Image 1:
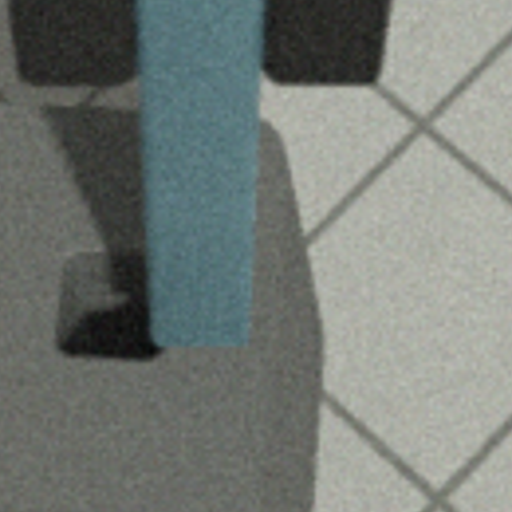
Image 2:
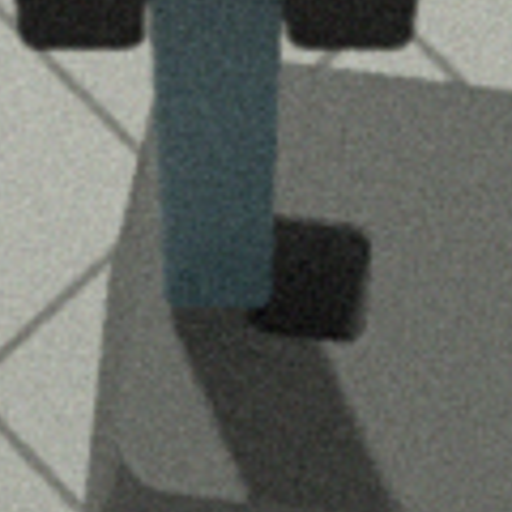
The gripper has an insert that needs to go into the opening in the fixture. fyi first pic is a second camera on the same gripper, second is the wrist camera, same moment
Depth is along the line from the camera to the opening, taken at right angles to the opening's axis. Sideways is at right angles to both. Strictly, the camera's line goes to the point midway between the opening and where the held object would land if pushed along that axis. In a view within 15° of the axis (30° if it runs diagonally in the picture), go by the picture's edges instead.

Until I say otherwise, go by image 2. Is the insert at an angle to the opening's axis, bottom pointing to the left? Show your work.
Bottom at (216, 256)
30 mm back along its center line: (216, 100)
If it were straight, that would be at (266, 111)
The difference has a component of 51.1 px to the left
At about 15.55 px/mm, that's 51.1 / 15.55 = 3.3 mm
Its rear end leans asin(3.3 / 30) = 6° that way, so its bottom points to the right
=> no
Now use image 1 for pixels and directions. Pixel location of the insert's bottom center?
(199, 299)
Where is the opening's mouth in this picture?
(112, 303)
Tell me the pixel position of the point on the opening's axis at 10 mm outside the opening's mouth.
(95, 258)
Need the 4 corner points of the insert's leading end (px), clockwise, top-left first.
(150, 252), (248, 252), (249, 346), (150, 346)
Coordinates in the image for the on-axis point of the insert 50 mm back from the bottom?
(199, 39)
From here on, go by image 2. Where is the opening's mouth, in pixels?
(310, 279)
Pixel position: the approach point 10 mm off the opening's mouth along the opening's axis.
(329, 236)
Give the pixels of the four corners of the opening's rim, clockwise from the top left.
(256, 215), (374, 230), (366, 344), (246, 330)
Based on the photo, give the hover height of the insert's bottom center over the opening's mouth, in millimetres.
2.3 mm
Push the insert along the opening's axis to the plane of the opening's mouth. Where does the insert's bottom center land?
(213, 266)
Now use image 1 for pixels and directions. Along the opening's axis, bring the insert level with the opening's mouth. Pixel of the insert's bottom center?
(202, 309)
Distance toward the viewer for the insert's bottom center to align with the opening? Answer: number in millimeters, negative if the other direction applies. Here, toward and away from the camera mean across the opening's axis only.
-3.1
